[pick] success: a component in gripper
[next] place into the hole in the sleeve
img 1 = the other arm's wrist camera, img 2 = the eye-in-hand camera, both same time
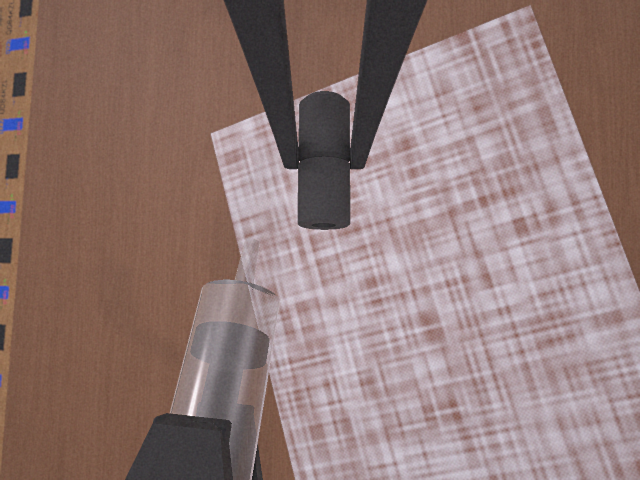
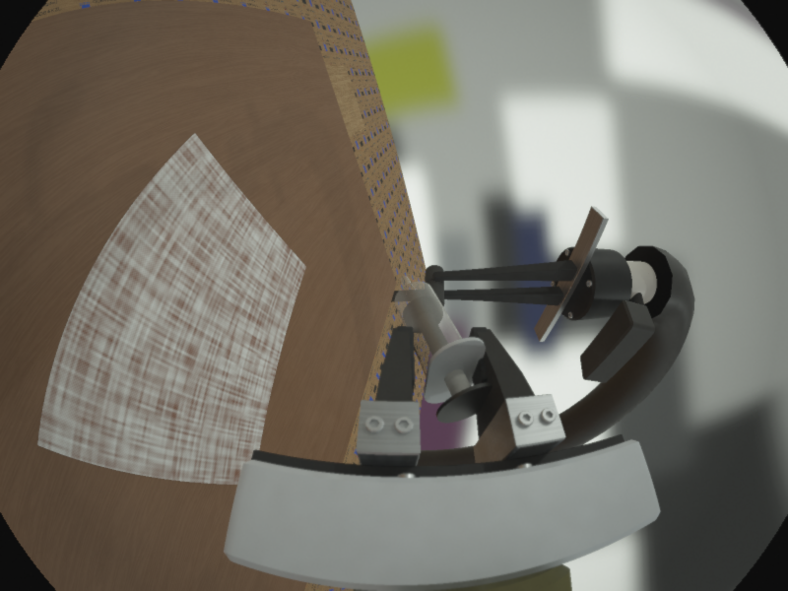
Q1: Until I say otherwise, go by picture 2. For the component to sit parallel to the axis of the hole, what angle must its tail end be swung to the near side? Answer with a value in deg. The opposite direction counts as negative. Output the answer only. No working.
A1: -5
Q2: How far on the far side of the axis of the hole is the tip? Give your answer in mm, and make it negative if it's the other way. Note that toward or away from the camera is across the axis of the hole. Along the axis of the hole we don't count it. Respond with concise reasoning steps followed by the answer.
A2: Picture 2: tip at [404, 278], hole at [433, 304]
Picture 1: tip at [252, 242], hole at [323, 225]
Let g be the gap along the axis, d the offset away from picture 2's camera, and s the offset to the right in picture 2
s ≈ -19.1 mm
In picture 2 it looks -14.5 mm out along the axis: 0.72 g + 0.69 d + 0.05 s = -14.5
In picture 1 it looks -21.0 mm across the axis (right is positive): 1.0 d - 0.02 s = -21.0
Solving: g = 1.7 mm, d = -21.4 mm
Answer: -21.4
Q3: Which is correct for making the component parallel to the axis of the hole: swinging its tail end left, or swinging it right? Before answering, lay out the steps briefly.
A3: Tip at [404, 278]
50 mm back along its center line: [436, 341]
If it were straight, that would be at [393, 350]
The difference has a component of 41.9 px right
At about 2.2 px/mm, that's 41.9 / 2.2 = 19.0 mm
Its tail end leans asin(19.0 / 50) = 22° that way, so its tip points left
Answer: Left
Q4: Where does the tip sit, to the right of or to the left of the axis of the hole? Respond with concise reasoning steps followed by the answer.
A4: Tip at [404, 278], hole at [433, 304]
Gap along the axis ≈ 1.5 mm
Pushed straight in, it lands at [404, 277]
Its miss has a component of 31.5 px left
Scale that way ≈ 1.65 px/mm
Offset = 31.5 / 1.65 = 19.1 mm
Answer: Left
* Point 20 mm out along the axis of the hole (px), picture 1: [323, 305]
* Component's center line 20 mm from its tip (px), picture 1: [239, 305]
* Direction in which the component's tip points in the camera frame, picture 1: [0.10, -0.85, 0.52]
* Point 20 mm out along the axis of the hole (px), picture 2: [433, 329]
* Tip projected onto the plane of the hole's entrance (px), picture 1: [252, 237]
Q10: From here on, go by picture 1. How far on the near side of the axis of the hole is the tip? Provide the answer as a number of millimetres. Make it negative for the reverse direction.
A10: -21.2
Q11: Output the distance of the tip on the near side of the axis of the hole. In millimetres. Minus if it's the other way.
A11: -21.2
